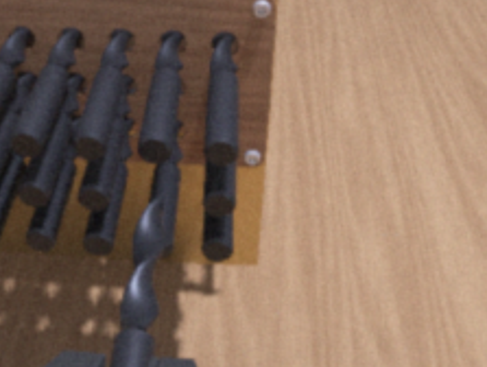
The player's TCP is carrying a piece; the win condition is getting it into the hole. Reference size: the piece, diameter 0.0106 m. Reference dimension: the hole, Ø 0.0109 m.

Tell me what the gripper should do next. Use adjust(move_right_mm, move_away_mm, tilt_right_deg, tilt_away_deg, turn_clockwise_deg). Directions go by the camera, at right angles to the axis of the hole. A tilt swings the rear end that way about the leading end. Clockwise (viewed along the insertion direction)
adjust(-0.1, 0.0, 0, 0, 0)
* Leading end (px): (155, 209)
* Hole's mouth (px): (173, 87)
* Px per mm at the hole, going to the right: 2.6
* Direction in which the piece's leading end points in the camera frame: [0.04, -0.50, 0.87]
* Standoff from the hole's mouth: 74.5 mm
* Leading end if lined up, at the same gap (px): (154, 209)
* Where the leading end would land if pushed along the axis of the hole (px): (173, 87)
